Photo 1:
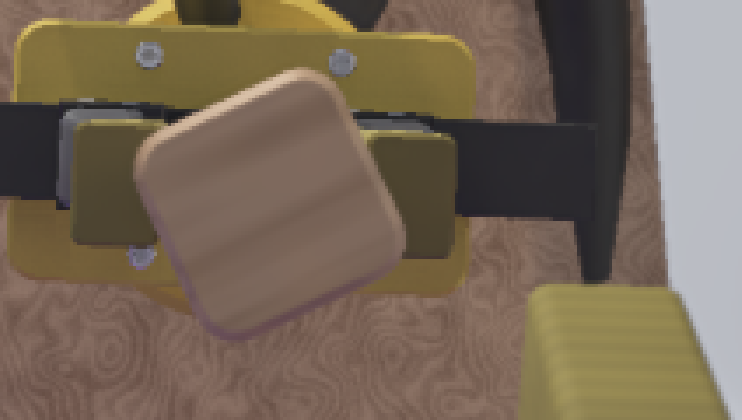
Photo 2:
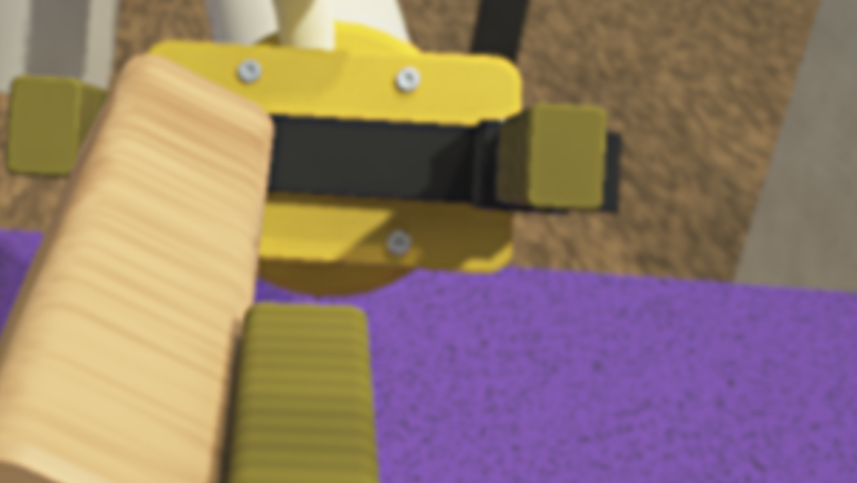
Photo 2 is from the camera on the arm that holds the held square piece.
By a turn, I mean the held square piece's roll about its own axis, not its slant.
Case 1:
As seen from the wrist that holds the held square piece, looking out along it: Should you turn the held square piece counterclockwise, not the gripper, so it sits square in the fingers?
Yes
